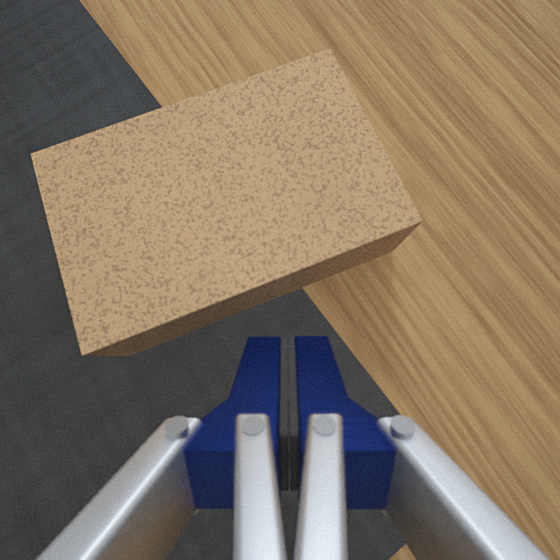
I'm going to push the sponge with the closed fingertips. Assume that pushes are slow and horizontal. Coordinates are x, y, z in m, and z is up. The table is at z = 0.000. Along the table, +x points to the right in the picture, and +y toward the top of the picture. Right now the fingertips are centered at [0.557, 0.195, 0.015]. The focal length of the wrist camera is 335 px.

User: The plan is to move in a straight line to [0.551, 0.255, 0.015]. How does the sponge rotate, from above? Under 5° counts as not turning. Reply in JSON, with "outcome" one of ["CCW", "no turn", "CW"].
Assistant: {"outcome": "CCW"}

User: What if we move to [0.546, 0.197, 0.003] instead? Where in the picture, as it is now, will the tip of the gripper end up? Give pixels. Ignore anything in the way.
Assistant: [254, 353]

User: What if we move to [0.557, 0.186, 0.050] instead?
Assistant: [288, 410]

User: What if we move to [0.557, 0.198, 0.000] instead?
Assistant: [288, 352]

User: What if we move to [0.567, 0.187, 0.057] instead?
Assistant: [343, 409]

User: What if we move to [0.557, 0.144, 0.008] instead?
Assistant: [289, 540]
